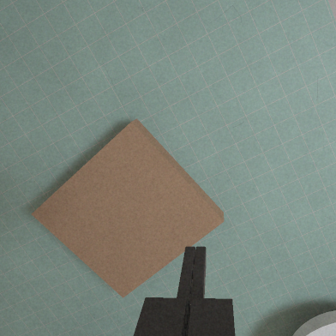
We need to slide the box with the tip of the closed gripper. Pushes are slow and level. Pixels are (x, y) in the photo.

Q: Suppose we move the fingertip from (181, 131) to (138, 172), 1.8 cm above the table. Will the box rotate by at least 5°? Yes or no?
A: Yes
